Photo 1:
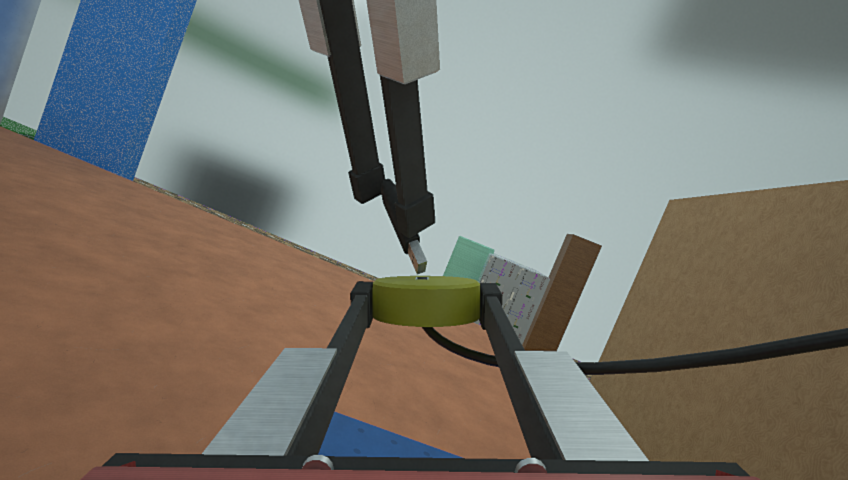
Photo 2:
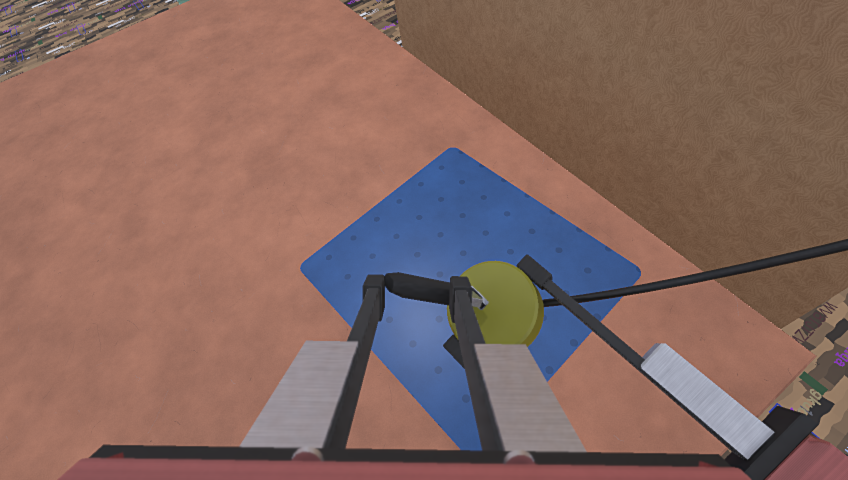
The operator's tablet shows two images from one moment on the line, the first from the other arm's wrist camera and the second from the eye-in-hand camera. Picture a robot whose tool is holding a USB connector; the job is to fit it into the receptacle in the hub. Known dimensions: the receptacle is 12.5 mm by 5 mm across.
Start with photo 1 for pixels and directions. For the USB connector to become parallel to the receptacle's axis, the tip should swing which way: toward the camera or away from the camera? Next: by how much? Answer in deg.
26° away
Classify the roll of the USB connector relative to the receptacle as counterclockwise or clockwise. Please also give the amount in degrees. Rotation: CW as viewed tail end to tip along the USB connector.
10° counterclockwise
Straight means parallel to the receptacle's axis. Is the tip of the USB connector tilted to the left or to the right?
The tip is tilted to the right.
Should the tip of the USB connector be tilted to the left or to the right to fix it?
The tip should be tilted to the left.
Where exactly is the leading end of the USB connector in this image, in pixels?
(422, 268)
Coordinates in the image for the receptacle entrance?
(422, 278)
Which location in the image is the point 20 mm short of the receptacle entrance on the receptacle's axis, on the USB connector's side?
(422, 235)
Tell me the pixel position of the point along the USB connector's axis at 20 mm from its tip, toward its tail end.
(406, 232)
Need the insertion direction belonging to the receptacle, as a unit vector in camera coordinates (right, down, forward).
[-0.01, 1.00, 0.00]
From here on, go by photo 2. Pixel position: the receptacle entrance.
(476, 297)
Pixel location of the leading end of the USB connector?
(475, 298)
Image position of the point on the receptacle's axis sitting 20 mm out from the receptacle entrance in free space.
(462, 288)
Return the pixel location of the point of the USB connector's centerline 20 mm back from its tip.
(441, 292)
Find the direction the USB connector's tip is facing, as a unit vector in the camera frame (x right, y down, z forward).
[0.86, 0.21, 0.47]
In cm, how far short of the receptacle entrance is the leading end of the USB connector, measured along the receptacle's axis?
0.47 cm
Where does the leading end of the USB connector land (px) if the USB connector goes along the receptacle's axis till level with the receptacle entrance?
(478, 300)
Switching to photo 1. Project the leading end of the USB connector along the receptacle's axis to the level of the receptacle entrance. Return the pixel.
(422, 278)
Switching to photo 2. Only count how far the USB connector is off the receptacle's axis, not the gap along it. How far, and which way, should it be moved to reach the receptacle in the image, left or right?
1.2 mm left
